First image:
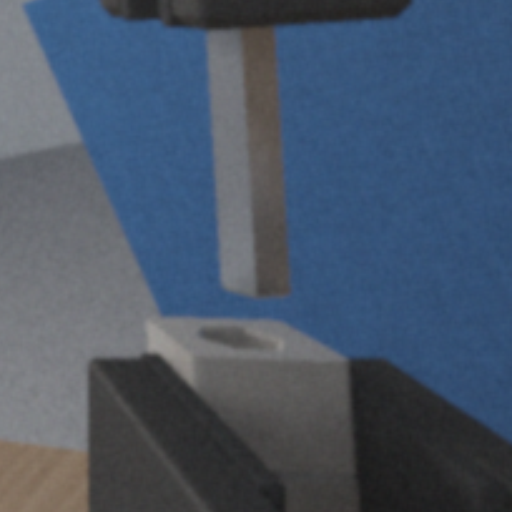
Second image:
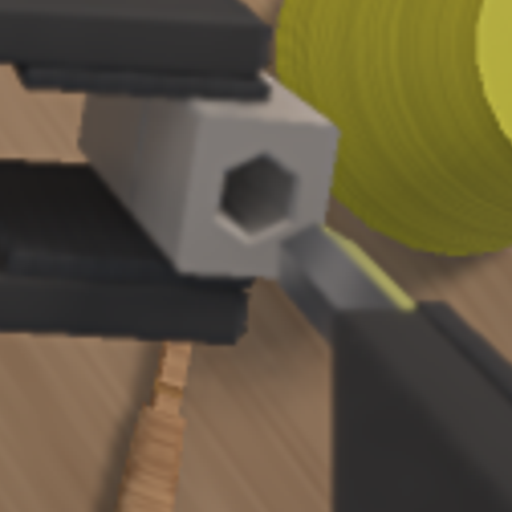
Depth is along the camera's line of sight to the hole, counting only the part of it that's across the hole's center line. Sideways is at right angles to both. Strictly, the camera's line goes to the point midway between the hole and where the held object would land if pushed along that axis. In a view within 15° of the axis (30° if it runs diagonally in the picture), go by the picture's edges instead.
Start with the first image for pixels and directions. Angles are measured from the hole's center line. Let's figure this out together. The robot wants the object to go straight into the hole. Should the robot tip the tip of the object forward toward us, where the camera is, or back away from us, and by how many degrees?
Forward toward us, 8.9 degrees.

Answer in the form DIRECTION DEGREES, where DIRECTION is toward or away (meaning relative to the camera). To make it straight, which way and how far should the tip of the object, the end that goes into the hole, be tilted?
toward 8.9

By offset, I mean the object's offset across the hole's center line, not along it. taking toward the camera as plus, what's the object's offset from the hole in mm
-4.4 mm

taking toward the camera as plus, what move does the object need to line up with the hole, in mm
+4.4 mm

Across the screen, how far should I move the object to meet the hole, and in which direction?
1.6 mm to the left

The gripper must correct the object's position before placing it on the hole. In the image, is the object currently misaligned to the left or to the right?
To the right

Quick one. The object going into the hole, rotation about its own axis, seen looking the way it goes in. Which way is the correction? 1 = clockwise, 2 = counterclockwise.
1

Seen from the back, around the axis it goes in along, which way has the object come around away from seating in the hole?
Counterclockwise

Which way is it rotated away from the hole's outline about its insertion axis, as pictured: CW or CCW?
CCW
